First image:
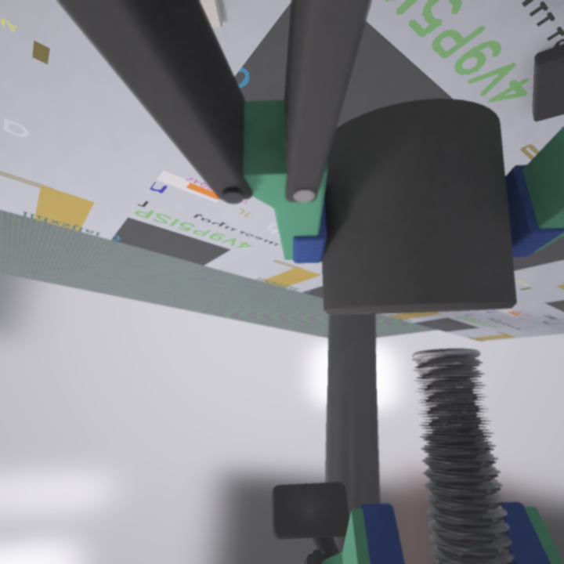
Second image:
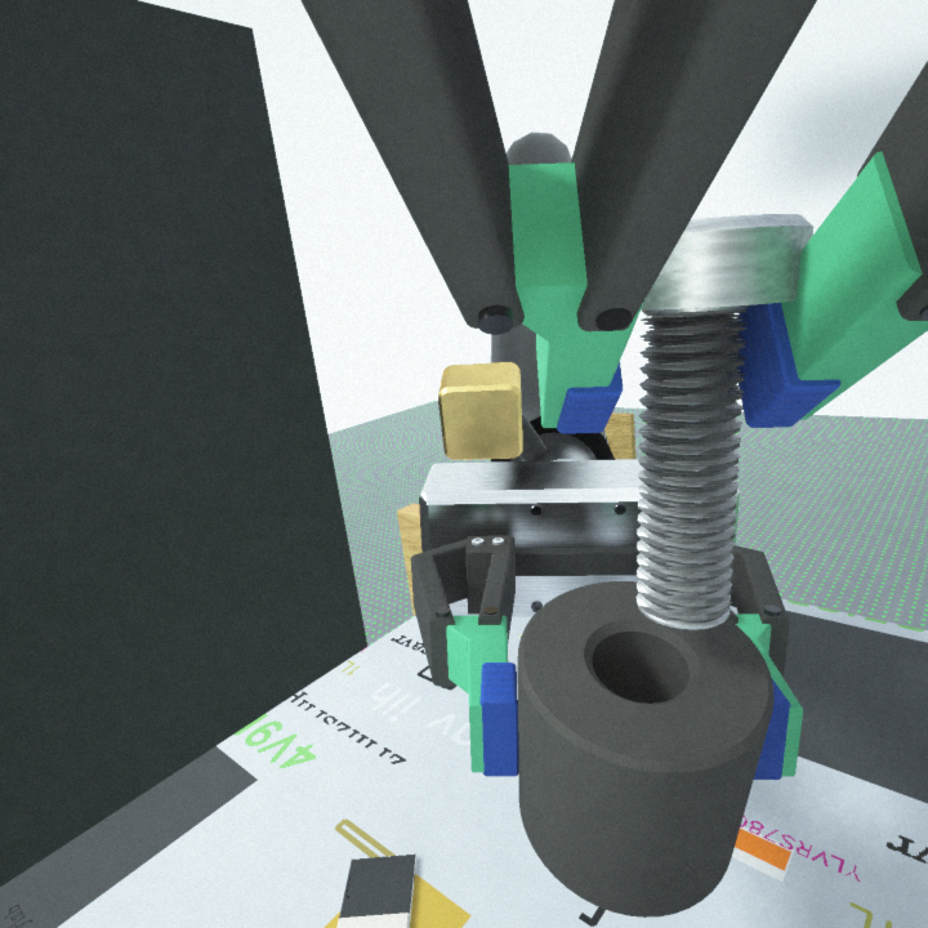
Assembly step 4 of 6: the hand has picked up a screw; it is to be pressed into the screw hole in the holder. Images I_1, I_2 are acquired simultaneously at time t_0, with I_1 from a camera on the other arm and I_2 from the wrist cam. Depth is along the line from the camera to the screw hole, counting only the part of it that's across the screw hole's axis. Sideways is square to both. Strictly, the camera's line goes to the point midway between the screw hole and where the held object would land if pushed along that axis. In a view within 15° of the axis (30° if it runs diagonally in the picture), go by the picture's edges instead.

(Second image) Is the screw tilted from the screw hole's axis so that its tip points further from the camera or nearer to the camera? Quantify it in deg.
nearer, 11°
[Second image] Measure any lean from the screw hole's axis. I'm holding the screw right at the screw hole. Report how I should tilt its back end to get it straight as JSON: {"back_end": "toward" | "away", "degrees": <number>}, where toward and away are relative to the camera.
{"back_end": "toward", "degrees": 11}
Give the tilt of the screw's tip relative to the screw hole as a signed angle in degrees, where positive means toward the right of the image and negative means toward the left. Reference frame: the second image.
+5°
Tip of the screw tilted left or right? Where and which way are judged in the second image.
Right
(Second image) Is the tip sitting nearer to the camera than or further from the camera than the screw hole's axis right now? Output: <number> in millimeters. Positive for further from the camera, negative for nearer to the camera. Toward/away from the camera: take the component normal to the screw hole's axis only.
5.1
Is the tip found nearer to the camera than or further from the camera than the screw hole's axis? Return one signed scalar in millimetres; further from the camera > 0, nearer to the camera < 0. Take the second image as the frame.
5.1
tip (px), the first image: (444, 352)
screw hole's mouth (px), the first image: (411, 311)
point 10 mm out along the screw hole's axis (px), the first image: (413, 343)
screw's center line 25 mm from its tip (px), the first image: (456, 441)
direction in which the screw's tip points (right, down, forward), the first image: [0.01, -0.95, 0.31]
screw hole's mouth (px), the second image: (640, 658)
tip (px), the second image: (682, 608)
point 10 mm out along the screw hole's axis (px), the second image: (644, 625)
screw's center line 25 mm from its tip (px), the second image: (686, 501)
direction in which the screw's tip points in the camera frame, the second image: [0.06, 0.96, 0.28]
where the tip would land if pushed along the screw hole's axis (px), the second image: (675, 650)
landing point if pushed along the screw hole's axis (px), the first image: (442, 310)
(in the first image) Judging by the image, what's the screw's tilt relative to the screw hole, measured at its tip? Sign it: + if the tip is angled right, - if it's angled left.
-3°
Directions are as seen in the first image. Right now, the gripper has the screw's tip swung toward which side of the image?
Left
